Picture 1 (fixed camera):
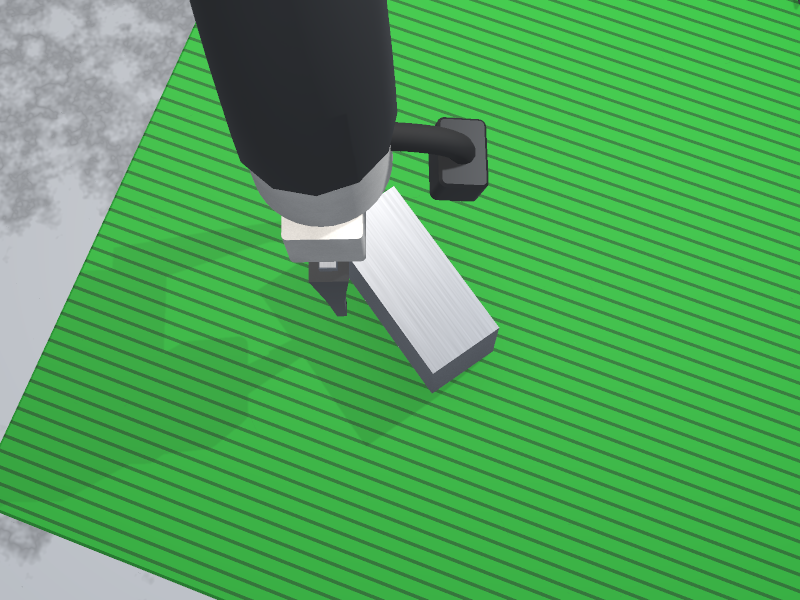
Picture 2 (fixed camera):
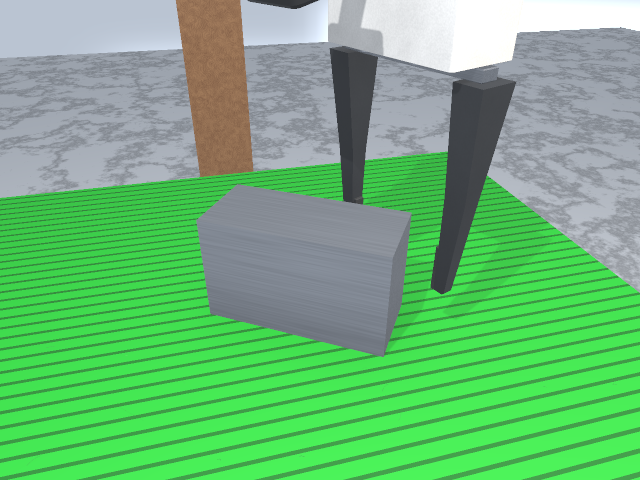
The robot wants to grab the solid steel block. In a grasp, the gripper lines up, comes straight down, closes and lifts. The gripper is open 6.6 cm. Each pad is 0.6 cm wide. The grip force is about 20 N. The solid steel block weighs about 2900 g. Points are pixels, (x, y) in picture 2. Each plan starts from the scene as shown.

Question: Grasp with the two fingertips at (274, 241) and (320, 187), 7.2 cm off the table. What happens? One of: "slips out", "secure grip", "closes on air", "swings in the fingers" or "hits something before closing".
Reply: closes on air

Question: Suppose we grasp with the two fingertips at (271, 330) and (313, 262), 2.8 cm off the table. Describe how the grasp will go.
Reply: A finger hits the solid steel block on the way in.

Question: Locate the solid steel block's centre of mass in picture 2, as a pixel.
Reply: (306, 265)
